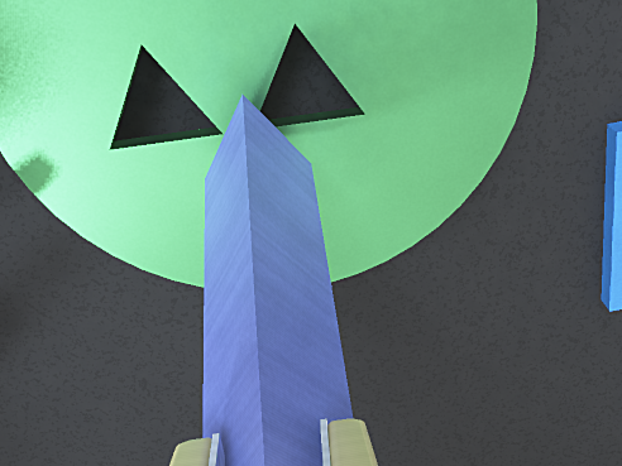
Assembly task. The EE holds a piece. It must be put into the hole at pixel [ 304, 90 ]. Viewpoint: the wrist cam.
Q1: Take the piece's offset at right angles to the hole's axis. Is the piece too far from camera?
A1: Yes

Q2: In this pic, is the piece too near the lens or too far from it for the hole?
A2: Too far

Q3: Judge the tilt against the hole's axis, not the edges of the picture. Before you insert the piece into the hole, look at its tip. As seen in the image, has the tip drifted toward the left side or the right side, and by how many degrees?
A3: The left side, 3 degrees

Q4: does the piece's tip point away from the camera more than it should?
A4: no

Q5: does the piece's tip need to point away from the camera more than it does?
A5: yes

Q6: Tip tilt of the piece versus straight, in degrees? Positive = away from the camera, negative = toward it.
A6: -16°

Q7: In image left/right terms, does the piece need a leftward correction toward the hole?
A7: No
